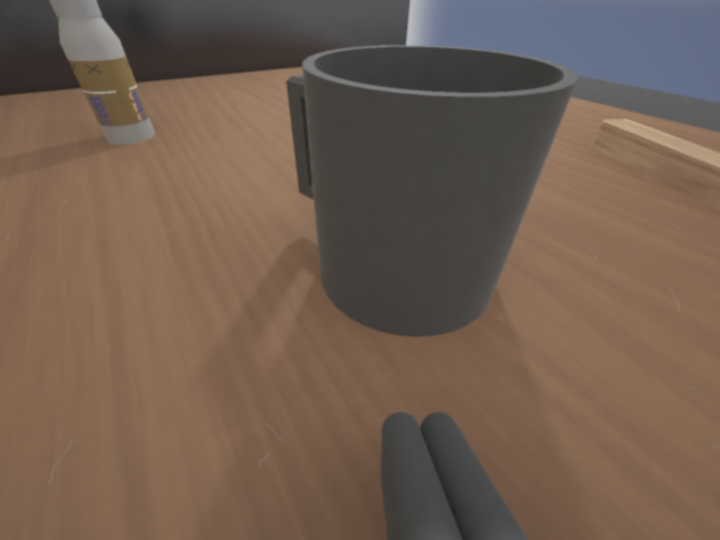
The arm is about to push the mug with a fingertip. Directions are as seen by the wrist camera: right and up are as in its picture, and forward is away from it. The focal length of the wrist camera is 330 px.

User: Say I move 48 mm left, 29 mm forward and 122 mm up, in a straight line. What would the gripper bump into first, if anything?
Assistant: The mug

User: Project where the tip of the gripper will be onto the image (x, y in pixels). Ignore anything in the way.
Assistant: (270, 68)
